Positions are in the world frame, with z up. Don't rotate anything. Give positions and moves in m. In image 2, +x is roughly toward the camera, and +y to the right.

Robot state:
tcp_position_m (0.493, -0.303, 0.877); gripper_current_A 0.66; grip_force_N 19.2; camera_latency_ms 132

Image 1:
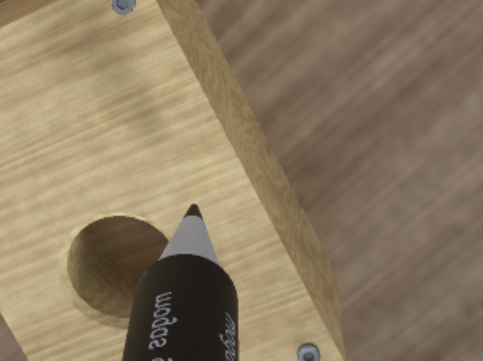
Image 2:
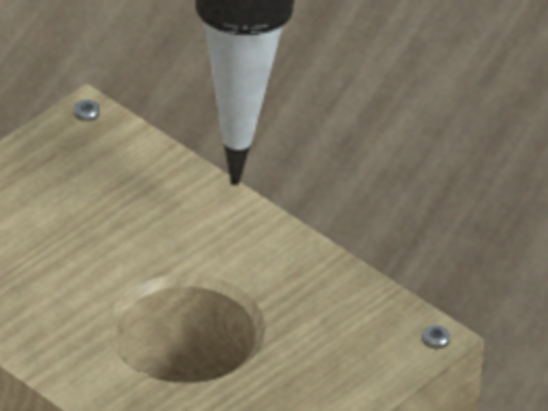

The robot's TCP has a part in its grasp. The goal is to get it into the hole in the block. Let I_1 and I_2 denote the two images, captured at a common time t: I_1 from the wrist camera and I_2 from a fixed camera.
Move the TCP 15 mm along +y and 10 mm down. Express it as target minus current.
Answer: (0.000, 0.015, -0.010)

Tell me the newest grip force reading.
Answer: 19.2 N

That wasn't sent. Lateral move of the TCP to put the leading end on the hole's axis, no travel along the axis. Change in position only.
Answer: (0.024, -0.006, 0.000)
